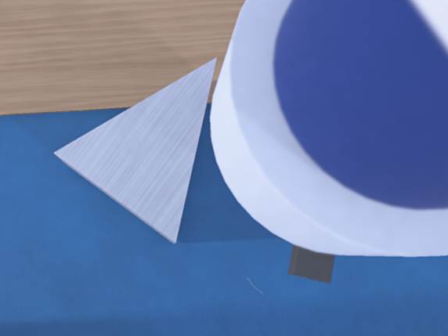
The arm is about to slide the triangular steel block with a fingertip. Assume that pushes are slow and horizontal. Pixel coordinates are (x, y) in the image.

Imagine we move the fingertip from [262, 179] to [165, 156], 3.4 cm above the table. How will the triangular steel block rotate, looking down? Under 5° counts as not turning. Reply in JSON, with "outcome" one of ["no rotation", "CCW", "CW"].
{"outcome": "no rotation"}
